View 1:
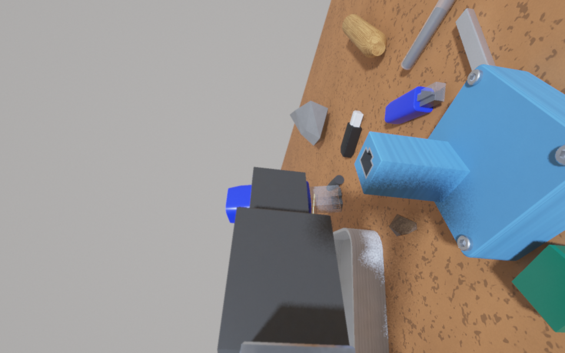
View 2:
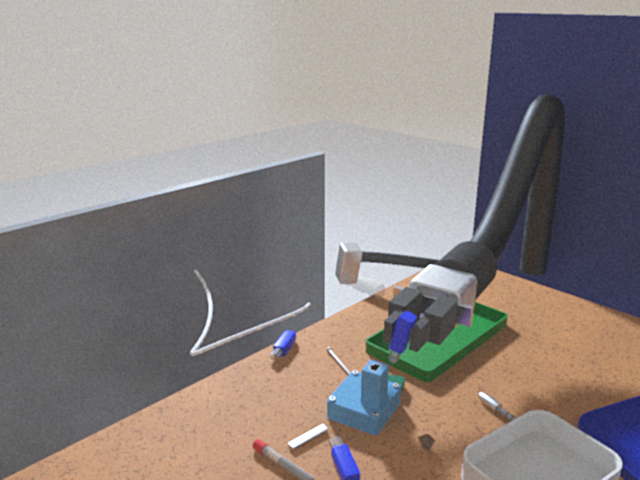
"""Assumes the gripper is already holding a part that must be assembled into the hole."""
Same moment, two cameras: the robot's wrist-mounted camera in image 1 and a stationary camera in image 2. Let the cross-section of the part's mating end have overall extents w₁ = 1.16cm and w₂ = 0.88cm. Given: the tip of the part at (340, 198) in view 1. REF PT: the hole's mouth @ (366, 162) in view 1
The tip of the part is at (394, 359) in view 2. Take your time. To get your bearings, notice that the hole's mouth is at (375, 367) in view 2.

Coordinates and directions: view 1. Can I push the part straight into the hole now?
Not yet. Swing the part's tail end 10° up in the image and 9° closer to the camera, pivoting on its tip. Turn it 4° counterclockwise, as seen from its tail end. Shift the part 19 mm up in the image and 4 mm closer to the camera. Then guide it straight in.

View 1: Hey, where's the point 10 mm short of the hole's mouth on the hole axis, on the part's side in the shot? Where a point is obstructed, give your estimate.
(346, 160)

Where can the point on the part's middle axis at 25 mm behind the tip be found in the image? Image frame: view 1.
(289, 201)

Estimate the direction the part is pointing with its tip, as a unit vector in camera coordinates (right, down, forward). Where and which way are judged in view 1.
[1.00, -0.07, -0.05]

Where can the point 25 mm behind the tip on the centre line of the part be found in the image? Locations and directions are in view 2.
(400, 340)

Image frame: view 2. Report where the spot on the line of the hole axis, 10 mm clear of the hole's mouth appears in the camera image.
(375, 359)

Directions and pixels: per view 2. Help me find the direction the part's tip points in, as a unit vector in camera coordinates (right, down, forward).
[-0.21, 0.86, 0.46]

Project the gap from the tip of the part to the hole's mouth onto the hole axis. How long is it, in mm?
9 mm

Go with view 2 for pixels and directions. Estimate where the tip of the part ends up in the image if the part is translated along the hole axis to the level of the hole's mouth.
(393, 367)

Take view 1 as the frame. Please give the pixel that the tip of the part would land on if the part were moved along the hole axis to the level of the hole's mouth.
(358, 200)

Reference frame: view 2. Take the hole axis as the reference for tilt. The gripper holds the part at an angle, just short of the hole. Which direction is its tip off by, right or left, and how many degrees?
Left, 13 degrees

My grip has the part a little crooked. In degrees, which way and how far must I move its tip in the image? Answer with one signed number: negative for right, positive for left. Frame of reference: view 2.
-13°

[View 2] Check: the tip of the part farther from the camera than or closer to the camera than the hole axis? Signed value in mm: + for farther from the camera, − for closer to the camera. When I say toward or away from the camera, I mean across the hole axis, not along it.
3

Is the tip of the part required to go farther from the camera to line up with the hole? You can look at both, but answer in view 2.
No
